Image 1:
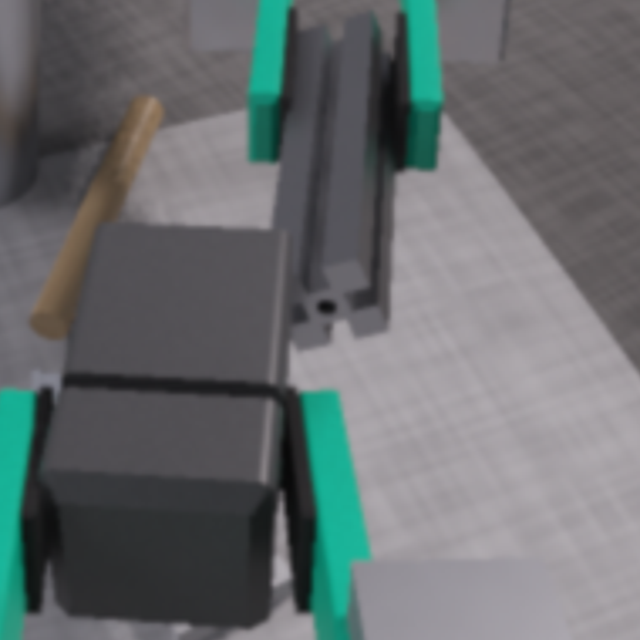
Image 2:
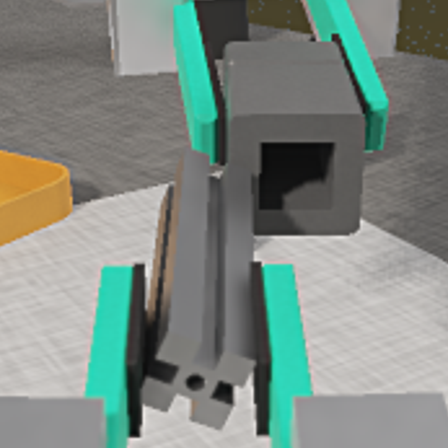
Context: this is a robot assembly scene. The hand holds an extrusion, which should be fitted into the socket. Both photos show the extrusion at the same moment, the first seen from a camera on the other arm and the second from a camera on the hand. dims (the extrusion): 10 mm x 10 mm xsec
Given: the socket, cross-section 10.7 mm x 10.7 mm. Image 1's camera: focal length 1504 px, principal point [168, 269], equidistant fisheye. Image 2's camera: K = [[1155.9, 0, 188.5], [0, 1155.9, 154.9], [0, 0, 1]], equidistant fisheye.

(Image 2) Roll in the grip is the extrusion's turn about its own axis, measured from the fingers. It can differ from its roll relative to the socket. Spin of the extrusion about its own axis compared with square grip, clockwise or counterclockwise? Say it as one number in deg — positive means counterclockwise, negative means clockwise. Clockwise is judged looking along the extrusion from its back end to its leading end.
-22

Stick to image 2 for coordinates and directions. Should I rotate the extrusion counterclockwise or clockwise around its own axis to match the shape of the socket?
counterclockwise

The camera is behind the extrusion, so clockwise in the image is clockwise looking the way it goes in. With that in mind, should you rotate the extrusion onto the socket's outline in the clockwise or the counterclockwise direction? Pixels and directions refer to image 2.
Rotate it in the counterclockwise direction.

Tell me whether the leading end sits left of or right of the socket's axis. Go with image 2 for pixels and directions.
left
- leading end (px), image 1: [326, 307]
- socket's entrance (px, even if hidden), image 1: [195, 300]
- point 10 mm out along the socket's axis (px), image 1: [204, 238]
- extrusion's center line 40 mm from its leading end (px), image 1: [345, 89]
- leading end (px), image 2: [205, 187]
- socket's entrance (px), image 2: [296, 176]
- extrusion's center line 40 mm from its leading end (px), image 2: [197, 340]
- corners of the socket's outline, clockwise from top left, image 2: [260, 142], [335, 142], [332, 209], [258, 210]
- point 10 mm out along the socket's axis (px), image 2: [302, 207]
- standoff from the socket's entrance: 1.2 mm
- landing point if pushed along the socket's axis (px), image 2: [205, 184]
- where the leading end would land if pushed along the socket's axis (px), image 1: [326, 315]
